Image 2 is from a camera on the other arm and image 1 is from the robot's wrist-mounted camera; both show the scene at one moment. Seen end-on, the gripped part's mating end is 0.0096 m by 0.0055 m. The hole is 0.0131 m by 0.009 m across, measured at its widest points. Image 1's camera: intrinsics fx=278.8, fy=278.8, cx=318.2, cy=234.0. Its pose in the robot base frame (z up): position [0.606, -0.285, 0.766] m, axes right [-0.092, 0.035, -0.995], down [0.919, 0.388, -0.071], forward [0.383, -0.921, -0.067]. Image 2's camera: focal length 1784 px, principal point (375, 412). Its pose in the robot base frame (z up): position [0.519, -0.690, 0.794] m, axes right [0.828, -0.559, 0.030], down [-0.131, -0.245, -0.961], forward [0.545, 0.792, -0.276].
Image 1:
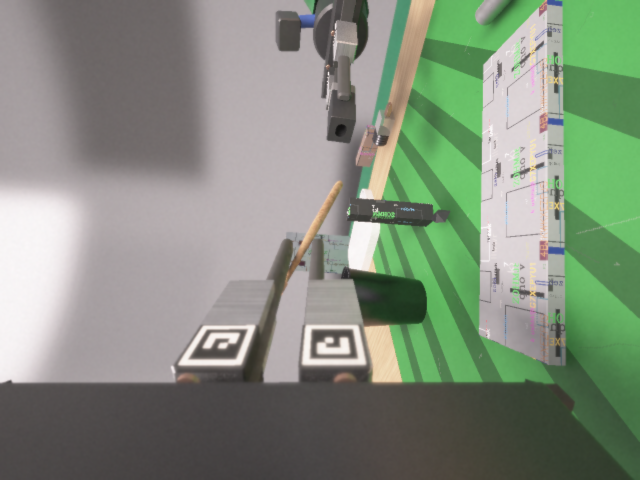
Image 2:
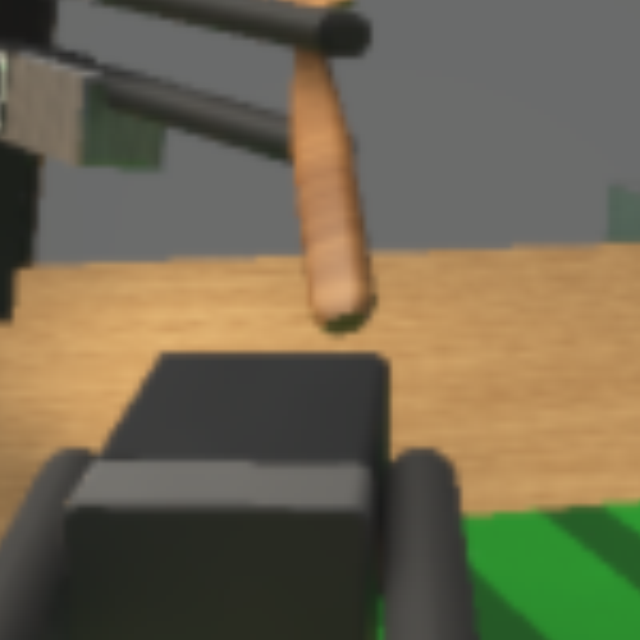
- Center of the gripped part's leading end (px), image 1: (339, 183)
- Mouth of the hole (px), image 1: (340, 130)
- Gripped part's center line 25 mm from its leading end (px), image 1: (328, 204)
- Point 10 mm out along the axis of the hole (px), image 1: (340, 138)
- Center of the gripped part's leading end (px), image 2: (345, 324)
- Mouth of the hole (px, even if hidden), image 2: (274, 445)
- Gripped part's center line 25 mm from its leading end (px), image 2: (332, 227)
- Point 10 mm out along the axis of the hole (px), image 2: (284, 417)
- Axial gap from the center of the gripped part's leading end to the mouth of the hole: 54.2 mm
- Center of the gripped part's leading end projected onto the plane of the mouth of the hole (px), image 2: (312, 449)
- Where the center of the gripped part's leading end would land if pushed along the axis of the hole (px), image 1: (340, 134)
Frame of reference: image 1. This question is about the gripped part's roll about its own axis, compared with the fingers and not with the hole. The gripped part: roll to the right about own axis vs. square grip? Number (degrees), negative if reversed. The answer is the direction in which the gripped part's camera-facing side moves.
27
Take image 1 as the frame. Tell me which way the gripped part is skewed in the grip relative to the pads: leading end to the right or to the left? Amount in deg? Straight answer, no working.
Right, 22 deg
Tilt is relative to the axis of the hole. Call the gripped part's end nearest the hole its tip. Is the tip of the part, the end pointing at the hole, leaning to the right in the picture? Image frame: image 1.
Yes
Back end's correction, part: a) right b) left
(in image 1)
a
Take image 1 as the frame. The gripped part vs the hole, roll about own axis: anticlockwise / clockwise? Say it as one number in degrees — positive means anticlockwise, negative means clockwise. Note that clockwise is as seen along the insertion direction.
-17
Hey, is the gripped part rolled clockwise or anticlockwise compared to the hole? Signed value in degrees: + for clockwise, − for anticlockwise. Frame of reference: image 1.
17
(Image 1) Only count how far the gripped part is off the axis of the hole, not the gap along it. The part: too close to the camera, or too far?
Too far
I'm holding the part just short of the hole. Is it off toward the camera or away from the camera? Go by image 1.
It's off away from the camera.
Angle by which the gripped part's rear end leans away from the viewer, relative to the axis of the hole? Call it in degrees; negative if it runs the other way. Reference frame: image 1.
-12
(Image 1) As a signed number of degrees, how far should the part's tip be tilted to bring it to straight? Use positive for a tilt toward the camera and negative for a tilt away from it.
+12°
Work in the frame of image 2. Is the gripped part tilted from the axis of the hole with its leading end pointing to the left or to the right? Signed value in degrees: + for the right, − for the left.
13
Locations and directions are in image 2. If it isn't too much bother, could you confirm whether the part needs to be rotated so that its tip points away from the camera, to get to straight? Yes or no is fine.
No
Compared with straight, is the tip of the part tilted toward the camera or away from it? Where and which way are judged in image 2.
The tip is tilted 18° away from the camera.
